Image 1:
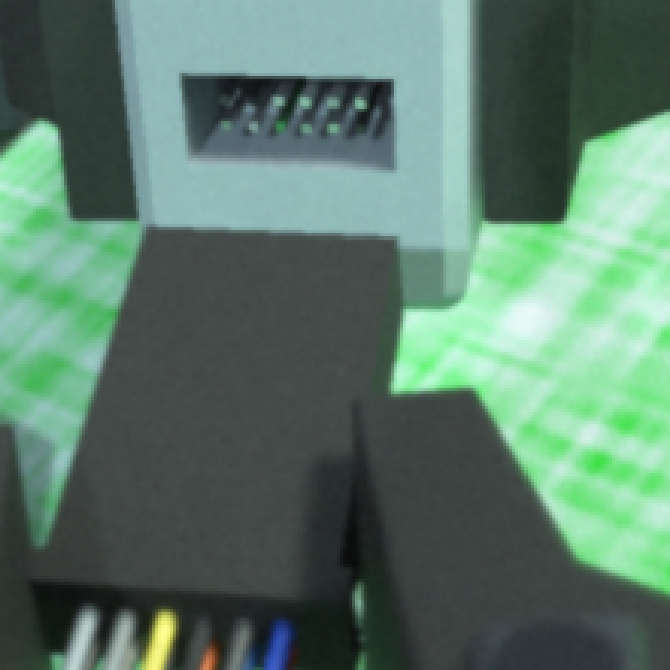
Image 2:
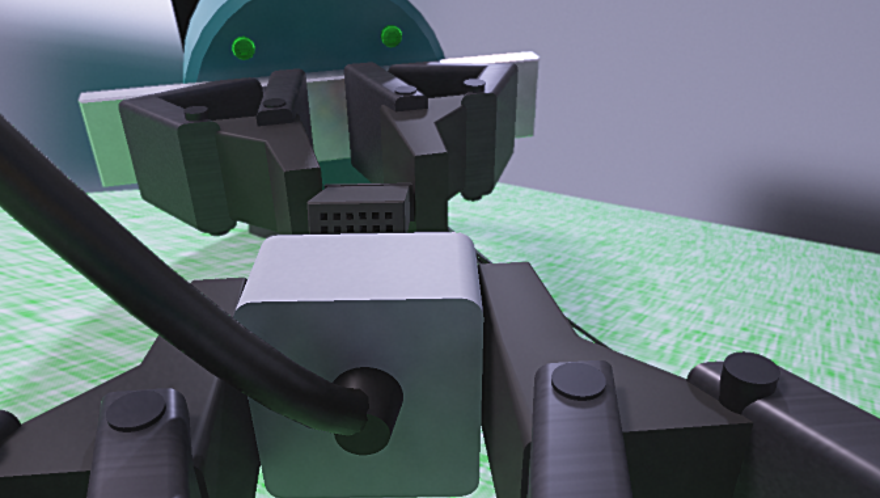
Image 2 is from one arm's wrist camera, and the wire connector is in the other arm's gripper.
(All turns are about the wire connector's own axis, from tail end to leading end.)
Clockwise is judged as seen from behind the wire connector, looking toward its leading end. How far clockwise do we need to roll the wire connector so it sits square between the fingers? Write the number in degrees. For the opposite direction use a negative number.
4.9
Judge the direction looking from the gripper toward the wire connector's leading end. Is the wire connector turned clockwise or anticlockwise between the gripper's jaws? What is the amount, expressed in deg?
anticlockwise, 4.9 deg
